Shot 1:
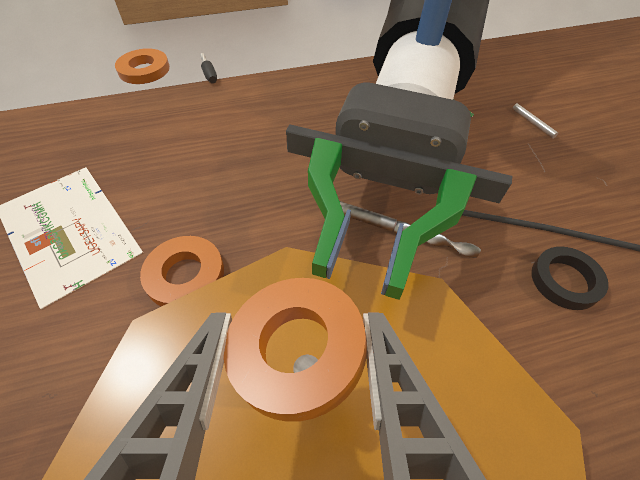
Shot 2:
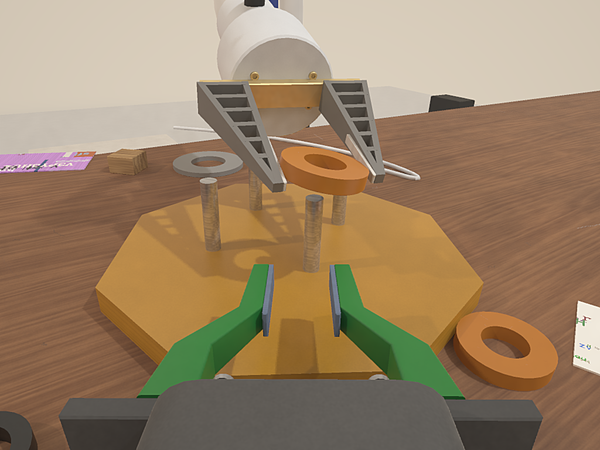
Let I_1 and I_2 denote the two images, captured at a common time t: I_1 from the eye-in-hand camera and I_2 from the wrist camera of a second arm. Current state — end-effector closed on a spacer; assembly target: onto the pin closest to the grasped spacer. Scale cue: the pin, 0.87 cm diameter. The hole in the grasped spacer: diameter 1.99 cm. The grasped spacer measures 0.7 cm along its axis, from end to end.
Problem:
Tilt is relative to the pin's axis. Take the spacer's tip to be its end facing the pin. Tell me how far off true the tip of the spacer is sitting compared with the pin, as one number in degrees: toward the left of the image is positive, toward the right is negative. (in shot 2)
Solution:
9°
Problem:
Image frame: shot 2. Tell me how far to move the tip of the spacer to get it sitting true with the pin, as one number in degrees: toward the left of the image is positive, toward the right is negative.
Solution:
-9°
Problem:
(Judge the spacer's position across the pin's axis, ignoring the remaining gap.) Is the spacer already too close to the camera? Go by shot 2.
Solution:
Yes
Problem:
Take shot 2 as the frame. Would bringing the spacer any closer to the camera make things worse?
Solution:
Yes
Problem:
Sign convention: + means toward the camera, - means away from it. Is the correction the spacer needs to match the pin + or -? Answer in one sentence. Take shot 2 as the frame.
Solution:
The correction is -.
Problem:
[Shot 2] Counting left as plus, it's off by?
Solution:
-3 mm
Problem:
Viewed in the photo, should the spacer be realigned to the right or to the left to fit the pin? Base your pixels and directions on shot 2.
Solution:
Left
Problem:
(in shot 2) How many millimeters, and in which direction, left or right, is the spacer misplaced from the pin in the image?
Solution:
3 mm, right
